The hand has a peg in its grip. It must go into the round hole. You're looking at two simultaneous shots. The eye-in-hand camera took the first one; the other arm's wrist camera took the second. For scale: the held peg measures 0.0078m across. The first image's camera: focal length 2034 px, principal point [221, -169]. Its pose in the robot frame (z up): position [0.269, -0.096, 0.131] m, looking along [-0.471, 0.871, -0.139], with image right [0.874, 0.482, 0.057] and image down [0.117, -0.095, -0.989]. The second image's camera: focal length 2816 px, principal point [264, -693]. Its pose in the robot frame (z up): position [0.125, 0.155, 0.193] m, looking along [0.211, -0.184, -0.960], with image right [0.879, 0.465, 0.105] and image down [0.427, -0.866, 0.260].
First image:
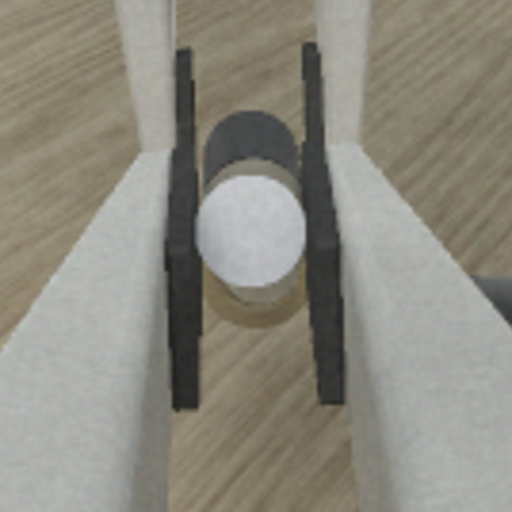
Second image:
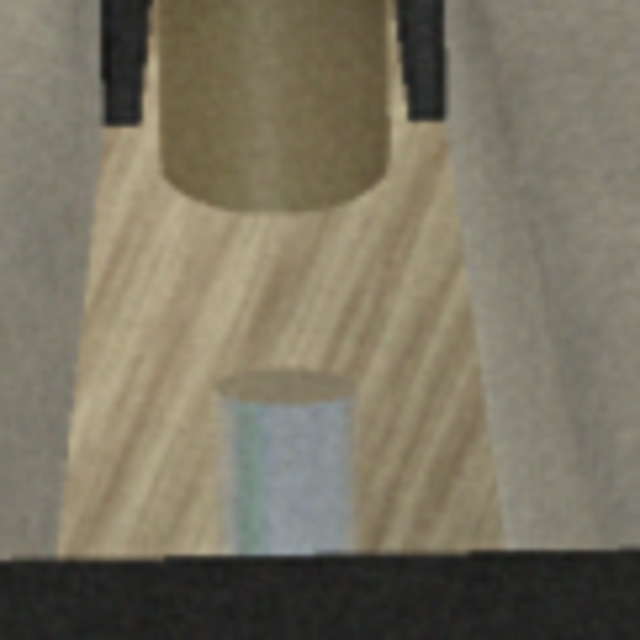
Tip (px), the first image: [260, 263]
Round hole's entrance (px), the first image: [256, 268]
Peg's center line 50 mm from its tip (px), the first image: [252, 236]
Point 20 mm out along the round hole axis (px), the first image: [259, 323]
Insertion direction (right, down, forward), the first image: [0.00, -0.04, 1.00]
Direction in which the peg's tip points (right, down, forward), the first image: [0.03, 0.25, 0.97]
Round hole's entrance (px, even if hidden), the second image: [275, 159]
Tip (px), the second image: [286, 386]
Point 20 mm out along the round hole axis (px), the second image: [280, 493]
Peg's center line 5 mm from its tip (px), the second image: [286, 482]
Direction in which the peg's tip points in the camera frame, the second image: [0.00, -0.99, 0.12]
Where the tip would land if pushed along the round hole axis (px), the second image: [282, 189]
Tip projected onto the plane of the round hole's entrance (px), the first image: [258, 235]

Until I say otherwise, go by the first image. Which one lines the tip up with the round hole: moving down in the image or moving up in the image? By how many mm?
Down, 3.5 mm

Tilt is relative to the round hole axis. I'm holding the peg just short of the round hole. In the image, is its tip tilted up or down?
Down

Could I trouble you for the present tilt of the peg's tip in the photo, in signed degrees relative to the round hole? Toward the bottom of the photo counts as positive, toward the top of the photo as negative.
+17°

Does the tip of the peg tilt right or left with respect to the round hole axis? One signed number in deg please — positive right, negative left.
1

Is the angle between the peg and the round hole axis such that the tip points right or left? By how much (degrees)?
Right, 1°

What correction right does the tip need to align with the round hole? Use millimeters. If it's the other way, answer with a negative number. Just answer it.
-0.2
